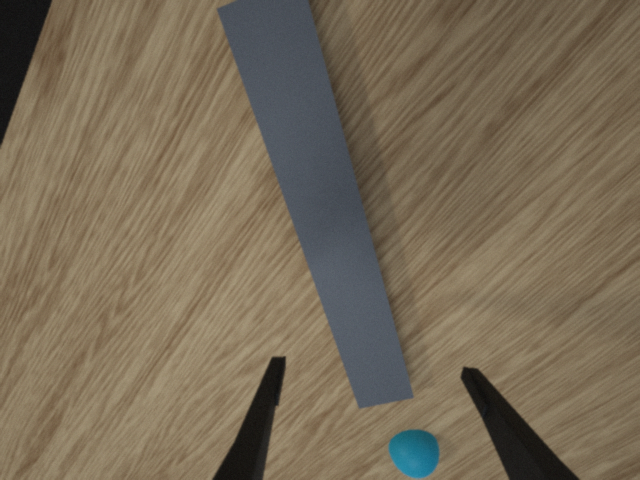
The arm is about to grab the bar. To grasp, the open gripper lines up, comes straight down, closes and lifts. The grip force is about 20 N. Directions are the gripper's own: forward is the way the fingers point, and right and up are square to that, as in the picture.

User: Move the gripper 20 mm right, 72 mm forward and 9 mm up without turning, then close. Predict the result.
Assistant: A finger hits the bar on the way in.

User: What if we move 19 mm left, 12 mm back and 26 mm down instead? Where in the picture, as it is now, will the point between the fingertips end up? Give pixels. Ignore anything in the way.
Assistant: (329, 428)
